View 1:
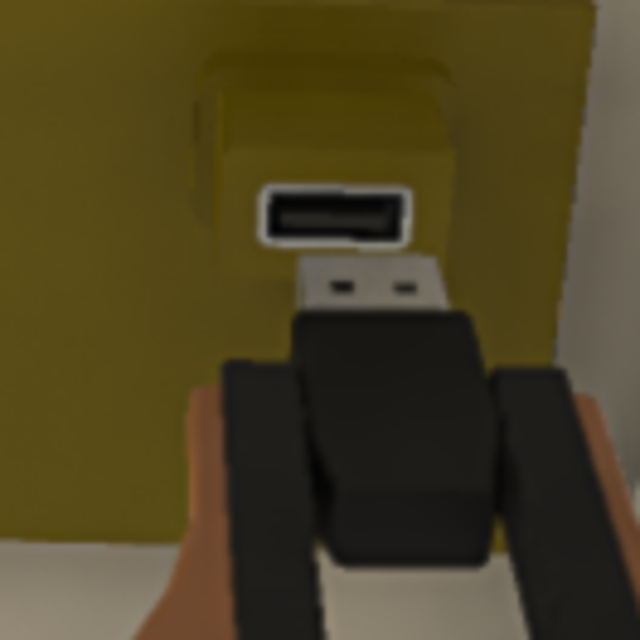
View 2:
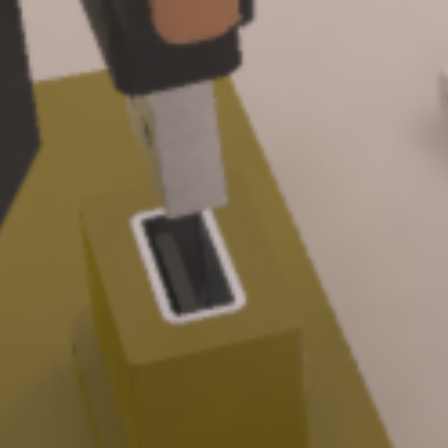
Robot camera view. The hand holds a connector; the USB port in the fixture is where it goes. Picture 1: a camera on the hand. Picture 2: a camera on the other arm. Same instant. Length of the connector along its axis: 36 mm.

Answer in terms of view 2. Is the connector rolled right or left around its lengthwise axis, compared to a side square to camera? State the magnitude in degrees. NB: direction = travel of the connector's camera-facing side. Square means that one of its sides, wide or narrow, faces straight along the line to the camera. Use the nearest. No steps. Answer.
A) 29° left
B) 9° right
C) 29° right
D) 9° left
B

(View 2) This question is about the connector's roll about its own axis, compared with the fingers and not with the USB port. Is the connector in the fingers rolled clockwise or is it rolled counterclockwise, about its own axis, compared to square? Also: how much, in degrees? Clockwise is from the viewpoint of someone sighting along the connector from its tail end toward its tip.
0°

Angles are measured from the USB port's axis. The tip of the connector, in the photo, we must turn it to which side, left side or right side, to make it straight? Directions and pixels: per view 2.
left

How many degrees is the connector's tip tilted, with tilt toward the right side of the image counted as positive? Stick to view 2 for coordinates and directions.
2°

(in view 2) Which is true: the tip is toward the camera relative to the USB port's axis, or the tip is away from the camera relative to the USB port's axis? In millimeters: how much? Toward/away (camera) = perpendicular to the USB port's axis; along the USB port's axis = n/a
1.8 mm toward

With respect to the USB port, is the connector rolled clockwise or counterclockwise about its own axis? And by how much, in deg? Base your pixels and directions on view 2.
1° counterclockwise
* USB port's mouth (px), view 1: (335,216)
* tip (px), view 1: (365,276)
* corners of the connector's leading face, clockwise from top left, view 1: (297,252), (436,254), (433,299), (295,297)
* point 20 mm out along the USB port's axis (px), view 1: (355,326)
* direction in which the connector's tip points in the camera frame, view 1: [-0.01, -0.43, 0.90]
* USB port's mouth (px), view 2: (187,260)
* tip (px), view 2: (178,166)
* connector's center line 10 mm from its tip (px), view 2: (162,56)
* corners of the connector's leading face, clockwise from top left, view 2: (130,128), (188,114), (228,206), (167,222)
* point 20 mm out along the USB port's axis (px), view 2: (167,48)
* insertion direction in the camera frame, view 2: [-0.05, 0.81, 0.58]
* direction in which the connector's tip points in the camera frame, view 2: [-0.01, 0.80, 0.60]
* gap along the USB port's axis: 10.6 mm
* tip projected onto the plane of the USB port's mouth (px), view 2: (188,275)
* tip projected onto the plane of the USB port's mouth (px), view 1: (354,220)
